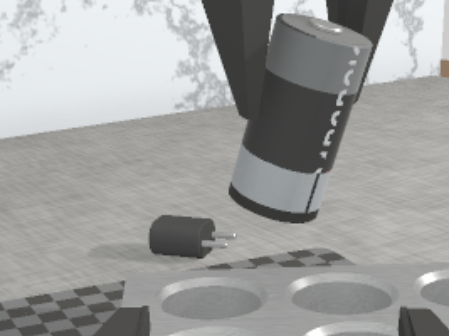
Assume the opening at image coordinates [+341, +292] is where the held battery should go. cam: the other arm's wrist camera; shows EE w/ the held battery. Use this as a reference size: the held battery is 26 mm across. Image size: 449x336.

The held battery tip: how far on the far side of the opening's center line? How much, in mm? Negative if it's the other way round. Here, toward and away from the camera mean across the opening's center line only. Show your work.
Tip at (272, 203), opening at (341, 292)
Gap along the axis ≈ 23.0 mm
Pushed straight in, it lands at (272, 279)
Its miss has a component of 12.5 px away from the camera
Scale that way ≈ 1.26 px/mm
Offset = 12.5 / 1.26 = 9.9 mm
=> 9.9
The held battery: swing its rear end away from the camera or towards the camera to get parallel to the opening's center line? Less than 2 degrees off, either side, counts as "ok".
away
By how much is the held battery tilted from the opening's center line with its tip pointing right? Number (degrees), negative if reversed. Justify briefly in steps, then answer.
Tip at (272, 203)
50 mm back along its center line: (325, 28)
If it were straight, that would be at (271, 19)
The difference has a component of 53.7 px right
At about 3.84 px/mm, that's 53.7 / 3.84 = 14.0 mm
Its rear end leans asin(14.0 / 50) = 16° that way, so its tip points left
=> -16
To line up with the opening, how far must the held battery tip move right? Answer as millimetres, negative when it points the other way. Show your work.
Tip at (272, 203), opening at (341, 292)
Gap along the axis ≈ 23.0 mm
Pushed straight in, it lands at (272, 279)
Its miss has a component of 68.9 px left
Scale that way ≈ 3.51 px/mm
Offset = 68.9 / 3.51 = 19.6 mm
=> 19.6
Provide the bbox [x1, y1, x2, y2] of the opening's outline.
[291, 275, 391, 311]
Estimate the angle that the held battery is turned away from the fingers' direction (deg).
17 degrees
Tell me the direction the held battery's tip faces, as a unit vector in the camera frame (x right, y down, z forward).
[-0.26, 0.85, 0.46]
